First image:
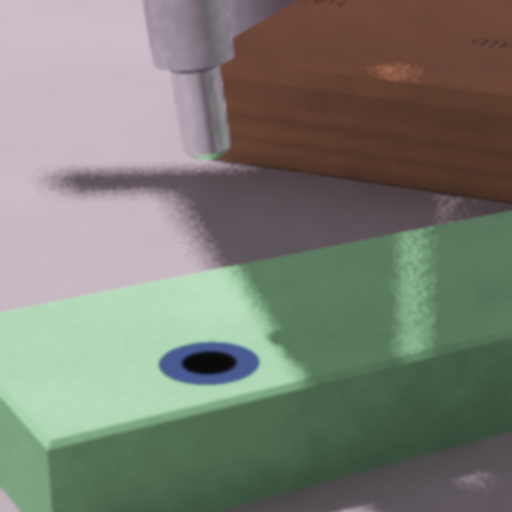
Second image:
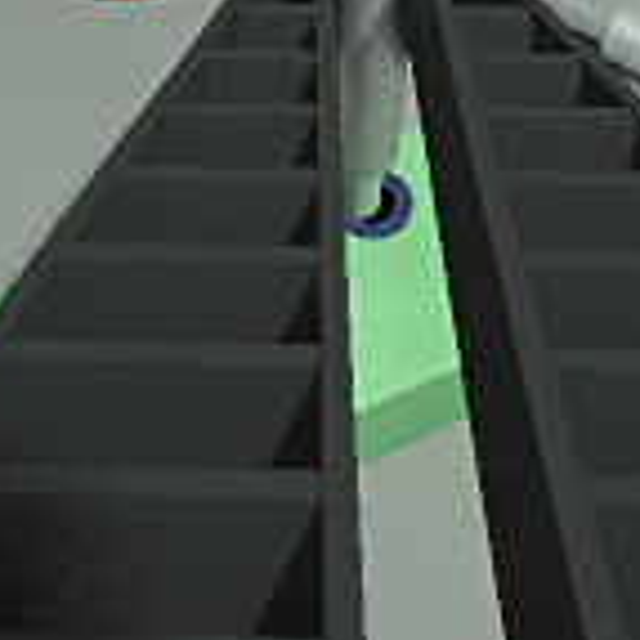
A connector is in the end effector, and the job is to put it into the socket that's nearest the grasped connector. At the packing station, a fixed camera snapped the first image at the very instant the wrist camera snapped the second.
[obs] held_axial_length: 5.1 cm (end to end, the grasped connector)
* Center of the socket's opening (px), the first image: (209, 363)
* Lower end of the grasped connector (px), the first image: (207, 154)
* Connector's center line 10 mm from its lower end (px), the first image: (194, 68)
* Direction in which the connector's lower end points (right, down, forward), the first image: [0.08, 0.90, 0.42]
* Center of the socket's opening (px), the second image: (373, 203)
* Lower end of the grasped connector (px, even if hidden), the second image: (357, 201)
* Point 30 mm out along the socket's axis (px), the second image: (357, 57)
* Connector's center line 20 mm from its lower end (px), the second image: (364, 97)
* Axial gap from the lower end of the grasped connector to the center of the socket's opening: 20 mm
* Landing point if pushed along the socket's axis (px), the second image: (368, 294)
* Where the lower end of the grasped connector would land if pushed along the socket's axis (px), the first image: (212, 313)
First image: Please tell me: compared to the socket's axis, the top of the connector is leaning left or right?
Left
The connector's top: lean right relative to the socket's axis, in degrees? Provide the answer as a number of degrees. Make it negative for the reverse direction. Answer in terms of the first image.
-7
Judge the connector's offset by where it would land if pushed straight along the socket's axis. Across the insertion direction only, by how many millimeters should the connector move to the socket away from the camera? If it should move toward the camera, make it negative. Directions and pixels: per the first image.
-13 mm
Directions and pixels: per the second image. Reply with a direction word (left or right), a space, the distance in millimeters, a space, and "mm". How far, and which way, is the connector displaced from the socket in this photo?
left 2 mm
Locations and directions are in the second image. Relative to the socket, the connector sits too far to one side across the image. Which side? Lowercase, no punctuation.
left
